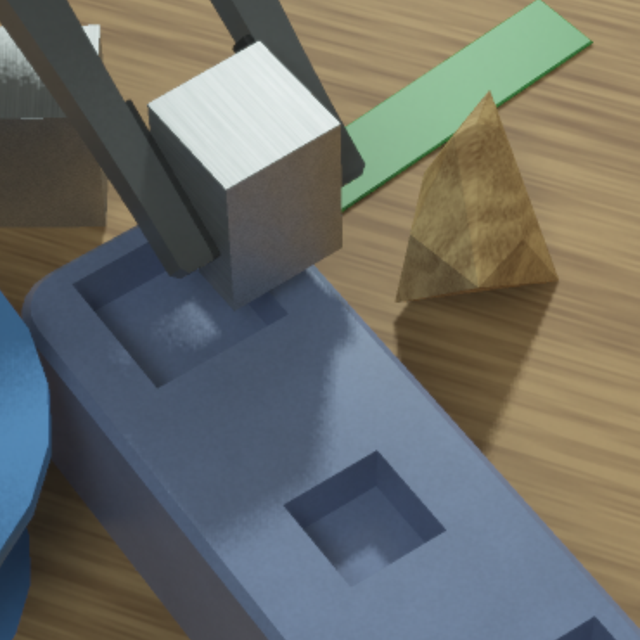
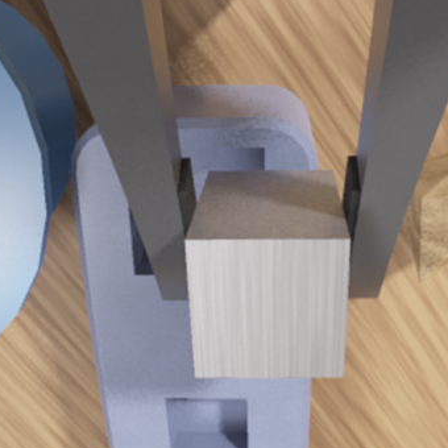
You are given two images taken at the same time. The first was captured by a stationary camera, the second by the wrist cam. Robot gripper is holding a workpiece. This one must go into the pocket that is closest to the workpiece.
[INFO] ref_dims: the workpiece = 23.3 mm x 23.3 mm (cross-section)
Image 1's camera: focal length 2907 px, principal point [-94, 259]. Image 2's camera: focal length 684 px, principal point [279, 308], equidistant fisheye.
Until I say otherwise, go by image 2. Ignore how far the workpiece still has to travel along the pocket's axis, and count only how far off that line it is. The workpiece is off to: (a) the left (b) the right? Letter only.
b

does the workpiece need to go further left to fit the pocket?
yes
